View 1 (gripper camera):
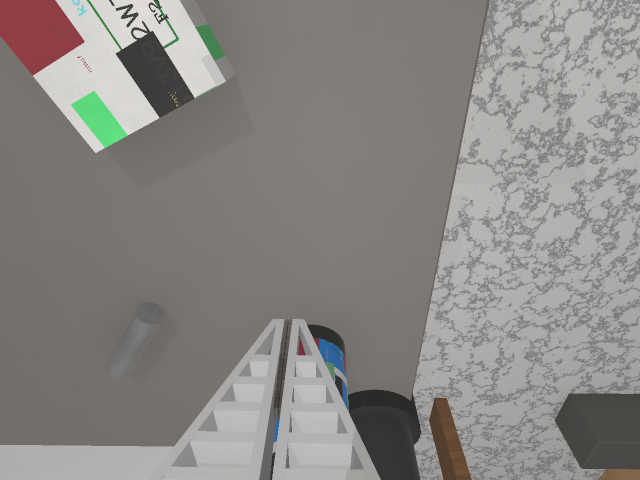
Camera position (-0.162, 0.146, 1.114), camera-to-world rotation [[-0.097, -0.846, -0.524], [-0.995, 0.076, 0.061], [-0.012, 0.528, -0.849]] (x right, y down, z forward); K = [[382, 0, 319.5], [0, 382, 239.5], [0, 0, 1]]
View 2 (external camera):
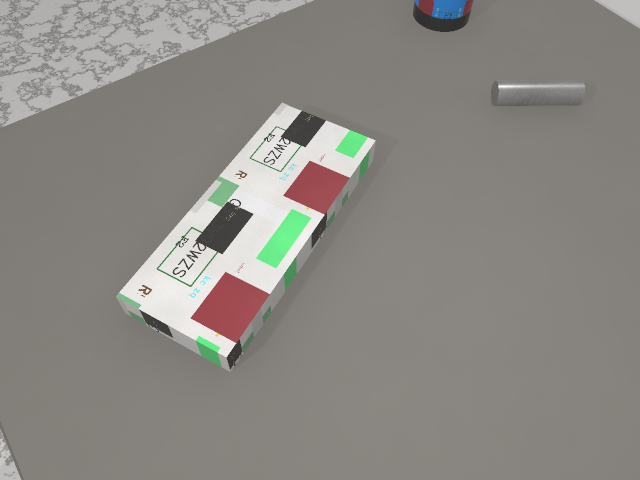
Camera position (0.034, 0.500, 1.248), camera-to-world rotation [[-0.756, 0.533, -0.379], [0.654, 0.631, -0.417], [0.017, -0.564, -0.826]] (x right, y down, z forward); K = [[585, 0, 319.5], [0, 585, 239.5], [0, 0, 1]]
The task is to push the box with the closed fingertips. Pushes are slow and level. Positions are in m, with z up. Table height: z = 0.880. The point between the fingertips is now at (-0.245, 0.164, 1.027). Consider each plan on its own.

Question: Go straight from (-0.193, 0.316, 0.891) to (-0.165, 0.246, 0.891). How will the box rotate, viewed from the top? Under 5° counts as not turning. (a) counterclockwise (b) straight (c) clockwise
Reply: a

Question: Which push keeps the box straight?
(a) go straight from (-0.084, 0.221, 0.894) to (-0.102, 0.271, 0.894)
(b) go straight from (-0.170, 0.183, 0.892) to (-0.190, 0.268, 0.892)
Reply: (a)

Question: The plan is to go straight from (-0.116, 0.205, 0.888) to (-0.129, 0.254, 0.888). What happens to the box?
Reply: It slides, and turns clockwise by about 15° (seen from above).

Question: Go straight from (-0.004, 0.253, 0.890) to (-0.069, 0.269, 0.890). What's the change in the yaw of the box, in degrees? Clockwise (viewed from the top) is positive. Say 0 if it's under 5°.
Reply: -14

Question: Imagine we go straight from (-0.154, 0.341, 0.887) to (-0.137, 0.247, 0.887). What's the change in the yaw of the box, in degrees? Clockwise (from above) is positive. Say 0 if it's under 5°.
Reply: -32

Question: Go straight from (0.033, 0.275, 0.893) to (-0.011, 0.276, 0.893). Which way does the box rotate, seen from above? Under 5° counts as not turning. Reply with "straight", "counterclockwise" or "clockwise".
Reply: straight

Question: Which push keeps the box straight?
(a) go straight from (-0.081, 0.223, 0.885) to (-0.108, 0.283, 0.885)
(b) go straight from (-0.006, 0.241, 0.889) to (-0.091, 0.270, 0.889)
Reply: (a)

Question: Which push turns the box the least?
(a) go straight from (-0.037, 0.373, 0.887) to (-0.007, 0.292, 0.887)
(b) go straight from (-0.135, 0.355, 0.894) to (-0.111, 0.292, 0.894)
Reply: (b)

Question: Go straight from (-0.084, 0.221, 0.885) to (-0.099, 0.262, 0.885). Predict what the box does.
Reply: It slides along with almost no turn.
